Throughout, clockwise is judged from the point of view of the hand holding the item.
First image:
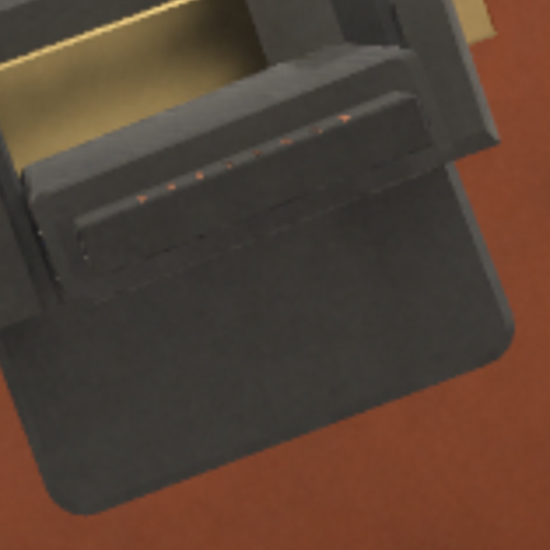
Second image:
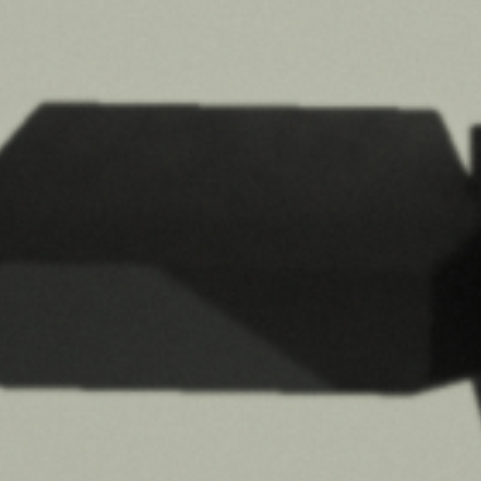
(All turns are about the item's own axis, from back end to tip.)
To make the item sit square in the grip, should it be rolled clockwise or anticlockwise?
Anticlockwise
